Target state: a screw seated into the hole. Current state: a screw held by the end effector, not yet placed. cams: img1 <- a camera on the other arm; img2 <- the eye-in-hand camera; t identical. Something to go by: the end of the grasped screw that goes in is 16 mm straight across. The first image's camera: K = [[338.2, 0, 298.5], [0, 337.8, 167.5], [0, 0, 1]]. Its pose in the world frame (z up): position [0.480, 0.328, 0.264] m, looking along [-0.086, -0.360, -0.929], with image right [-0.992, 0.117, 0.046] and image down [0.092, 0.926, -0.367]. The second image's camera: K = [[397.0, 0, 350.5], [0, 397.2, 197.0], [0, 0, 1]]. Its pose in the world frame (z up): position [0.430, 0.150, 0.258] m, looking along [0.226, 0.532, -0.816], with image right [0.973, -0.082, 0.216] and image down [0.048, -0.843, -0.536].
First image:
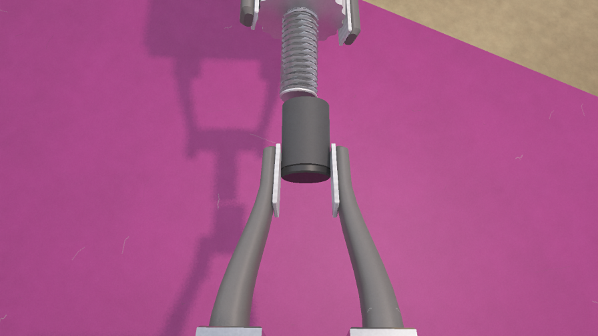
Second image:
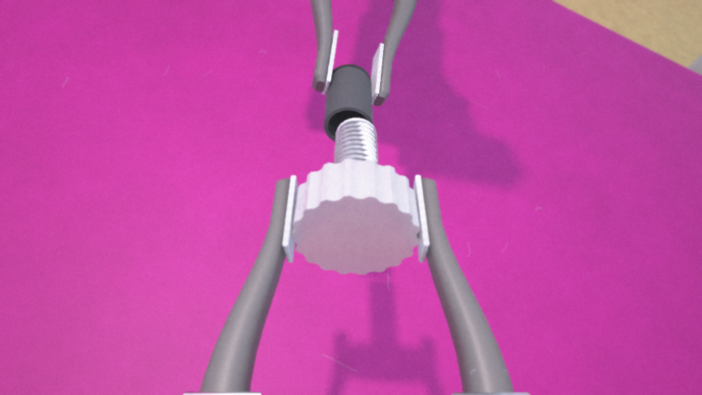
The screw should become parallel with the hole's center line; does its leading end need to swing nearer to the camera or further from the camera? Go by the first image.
nearer
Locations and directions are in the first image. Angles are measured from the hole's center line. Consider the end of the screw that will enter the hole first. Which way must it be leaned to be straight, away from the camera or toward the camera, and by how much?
Toward the camera, 3°
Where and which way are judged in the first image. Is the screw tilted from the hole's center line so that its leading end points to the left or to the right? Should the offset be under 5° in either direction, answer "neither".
neither
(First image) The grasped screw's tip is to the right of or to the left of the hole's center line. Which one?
left
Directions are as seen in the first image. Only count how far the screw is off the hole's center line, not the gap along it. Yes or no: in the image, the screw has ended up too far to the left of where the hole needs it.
Yes
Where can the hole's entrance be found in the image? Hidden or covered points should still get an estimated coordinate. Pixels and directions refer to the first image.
[305, 107]
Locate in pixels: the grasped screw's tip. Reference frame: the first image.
[298, 98]
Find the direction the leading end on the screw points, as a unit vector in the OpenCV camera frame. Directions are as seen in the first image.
[-0.02, 0.98, -0.21]
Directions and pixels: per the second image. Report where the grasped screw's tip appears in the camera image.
[356, 133]
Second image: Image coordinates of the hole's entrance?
[348, 127]
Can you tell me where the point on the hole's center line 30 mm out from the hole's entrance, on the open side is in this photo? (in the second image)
[347, 184]
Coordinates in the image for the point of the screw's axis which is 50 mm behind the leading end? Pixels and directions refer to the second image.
[355, 236]
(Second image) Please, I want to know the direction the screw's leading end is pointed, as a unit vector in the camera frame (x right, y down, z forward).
[0.01, -0.73, 0.69]
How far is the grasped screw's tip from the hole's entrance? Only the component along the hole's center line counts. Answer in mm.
3.6 mm
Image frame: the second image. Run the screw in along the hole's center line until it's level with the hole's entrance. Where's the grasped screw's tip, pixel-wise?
[356, 127]
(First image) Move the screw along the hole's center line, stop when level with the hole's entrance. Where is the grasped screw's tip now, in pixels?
[298, 106]
